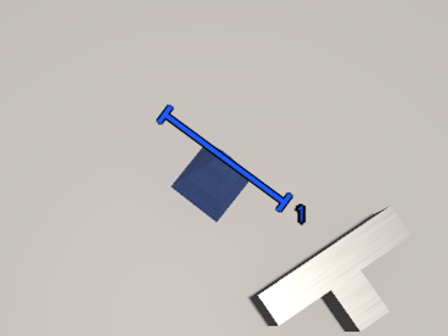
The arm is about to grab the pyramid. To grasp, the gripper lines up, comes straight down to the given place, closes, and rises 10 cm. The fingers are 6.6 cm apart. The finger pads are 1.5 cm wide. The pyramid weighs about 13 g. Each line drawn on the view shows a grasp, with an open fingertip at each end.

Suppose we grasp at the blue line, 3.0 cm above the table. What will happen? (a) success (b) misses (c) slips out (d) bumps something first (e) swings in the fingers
a
